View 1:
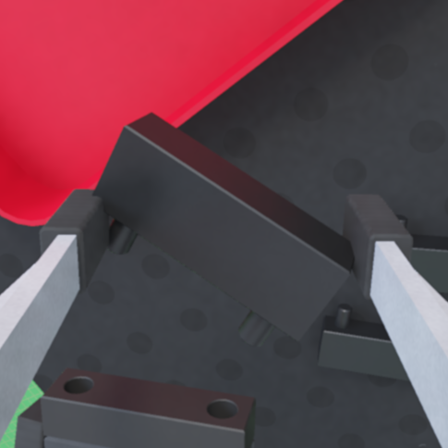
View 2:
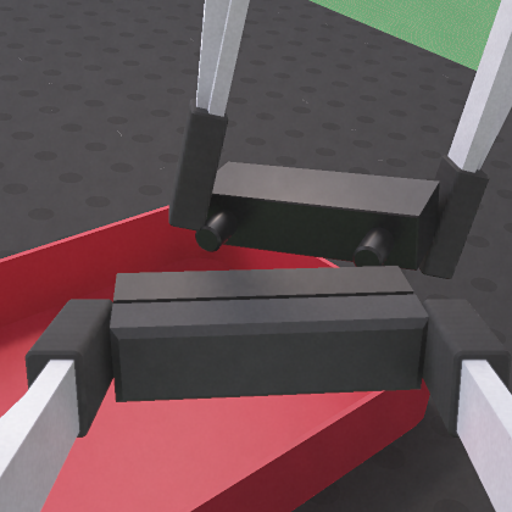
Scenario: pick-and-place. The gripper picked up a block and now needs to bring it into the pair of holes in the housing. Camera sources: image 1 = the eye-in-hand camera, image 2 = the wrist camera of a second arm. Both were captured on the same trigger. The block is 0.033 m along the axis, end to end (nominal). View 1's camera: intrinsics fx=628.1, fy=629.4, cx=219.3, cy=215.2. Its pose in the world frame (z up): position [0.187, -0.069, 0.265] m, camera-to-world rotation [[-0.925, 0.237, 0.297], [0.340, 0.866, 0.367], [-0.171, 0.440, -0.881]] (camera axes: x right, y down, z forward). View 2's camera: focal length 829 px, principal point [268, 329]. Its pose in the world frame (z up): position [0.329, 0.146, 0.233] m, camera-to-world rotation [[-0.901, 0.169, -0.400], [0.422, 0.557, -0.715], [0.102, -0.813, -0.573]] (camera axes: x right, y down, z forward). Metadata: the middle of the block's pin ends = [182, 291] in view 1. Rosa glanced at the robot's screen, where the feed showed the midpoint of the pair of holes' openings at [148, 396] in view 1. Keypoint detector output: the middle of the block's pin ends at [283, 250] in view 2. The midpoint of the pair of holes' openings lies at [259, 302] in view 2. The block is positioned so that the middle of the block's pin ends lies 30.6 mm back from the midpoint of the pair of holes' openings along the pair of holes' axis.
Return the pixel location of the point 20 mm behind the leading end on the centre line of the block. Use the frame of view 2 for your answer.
[313, 215]
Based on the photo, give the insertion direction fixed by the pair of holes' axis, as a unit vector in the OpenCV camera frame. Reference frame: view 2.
[0.11, 0.47, -0.88]
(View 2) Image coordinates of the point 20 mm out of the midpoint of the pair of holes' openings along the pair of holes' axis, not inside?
[250, 262]
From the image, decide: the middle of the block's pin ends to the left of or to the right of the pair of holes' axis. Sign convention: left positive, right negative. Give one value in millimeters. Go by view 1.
-9
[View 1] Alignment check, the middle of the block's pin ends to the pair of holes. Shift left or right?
left
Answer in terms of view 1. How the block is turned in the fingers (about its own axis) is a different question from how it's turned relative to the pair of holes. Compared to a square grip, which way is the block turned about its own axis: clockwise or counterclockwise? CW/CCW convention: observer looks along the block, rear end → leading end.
clockwise
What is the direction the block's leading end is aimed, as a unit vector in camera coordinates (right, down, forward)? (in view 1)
[-0.45, 0.75, 0.48]
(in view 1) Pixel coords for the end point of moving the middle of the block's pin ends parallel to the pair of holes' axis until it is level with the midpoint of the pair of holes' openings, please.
[182, 398]
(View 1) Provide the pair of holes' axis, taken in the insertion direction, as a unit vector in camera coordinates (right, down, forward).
[-0.02, 0.95, 0.32]
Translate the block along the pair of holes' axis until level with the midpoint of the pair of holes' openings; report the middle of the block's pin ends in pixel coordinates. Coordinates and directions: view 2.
[302, 309]
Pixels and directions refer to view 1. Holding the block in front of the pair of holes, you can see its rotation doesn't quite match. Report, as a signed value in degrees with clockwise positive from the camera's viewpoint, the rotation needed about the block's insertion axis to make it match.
-4 degrees
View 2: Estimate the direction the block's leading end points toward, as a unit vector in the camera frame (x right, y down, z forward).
[-0.38, 0.51, -0.77]
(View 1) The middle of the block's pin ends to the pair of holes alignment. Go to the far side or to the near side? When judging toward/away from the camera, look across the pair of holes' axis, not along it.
far side
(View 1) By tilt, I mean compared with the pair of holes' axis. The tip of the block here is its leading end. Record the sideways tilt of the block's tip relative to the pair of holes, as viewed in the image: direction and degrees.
Left, 25°
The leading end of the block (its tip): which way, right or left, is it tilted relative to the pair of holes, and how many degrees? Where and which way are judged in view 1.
Left, 25°
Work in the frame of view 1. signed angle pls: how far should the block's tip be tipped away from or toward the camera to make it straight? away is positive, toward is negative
-16°
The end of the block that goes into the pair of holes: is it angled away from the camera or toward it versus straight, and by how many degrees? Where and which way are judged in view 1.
Away from the camera, 16°
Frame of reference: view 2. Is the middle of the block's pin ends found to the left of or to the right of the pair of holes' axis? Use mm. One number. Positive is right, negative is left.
8
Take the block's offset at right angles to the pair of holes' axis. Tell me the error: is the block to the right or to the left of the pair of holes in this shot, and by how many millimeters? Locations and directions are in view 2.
To the right, 8 millimeters
